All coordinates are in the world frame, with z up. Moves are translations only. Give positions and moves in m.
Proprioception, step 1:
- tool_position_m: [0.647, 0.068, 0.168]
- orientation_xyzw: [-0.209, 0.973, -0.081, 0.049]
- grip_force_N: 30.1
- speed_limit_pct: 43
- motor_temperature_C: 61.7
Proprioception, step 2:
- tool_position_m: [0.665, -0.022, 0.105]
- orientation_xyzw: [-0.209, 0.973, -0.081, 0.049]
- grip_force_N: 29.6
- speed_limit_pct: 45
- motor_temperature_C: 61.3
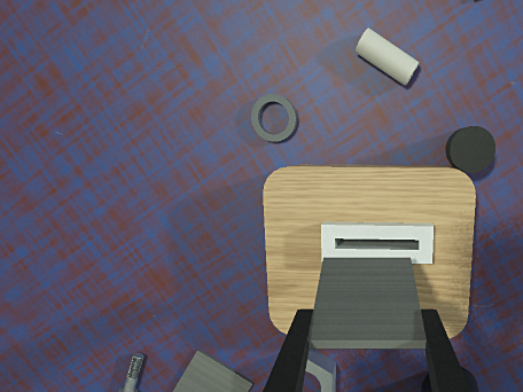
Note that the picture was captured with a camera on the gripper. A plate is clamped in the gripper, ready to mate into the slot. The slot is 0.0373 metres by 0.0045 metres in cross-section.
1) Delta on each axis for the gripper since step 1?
[0.018, -0.090, -0.063]

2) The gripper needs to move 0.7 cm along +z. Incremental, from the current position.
[0.000, 0.000, 0.007]
